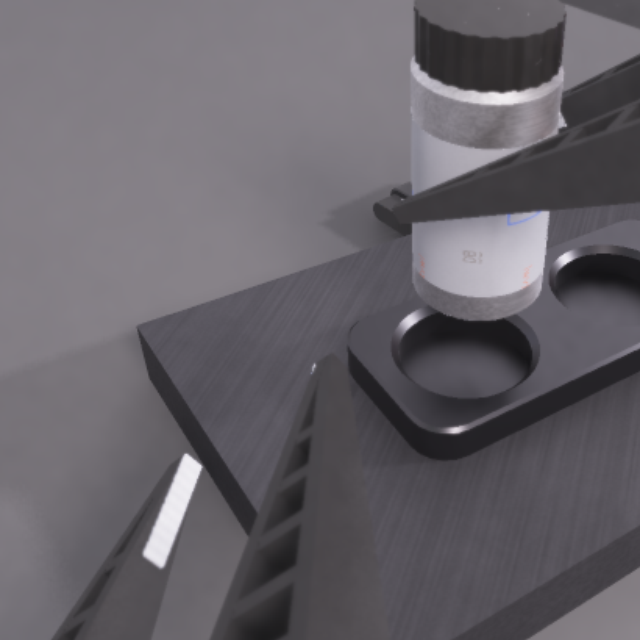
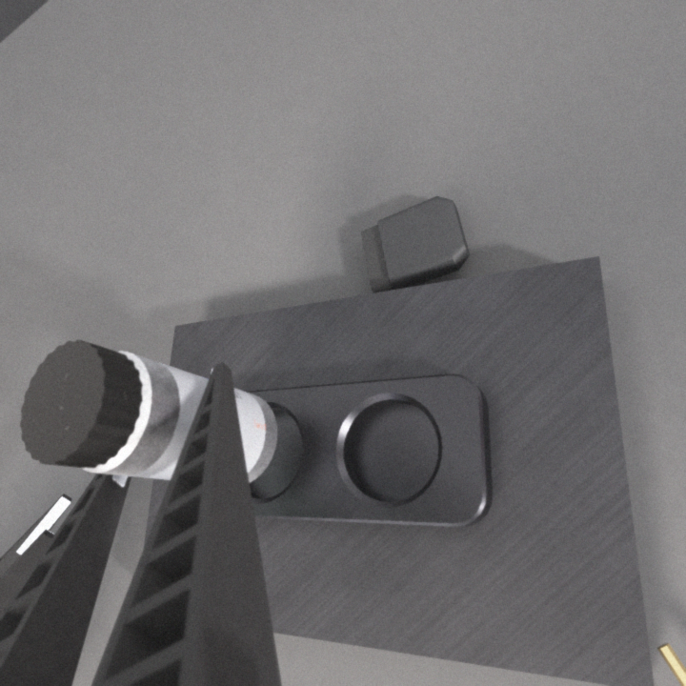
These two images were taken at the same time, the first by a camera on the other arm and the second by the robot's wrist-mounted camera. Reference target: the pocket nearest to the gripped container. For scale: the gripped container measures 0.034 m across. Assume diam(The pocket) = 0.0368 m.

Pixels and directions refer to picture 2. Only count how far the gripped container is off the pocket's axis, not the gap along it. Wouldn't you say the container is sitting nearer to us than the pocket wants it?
Yes
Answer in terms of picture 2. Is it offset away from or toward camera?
Toward
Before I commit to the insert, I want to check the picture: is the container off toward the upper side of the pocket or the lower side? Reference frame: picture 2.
It's off toward the upper side in the picture.
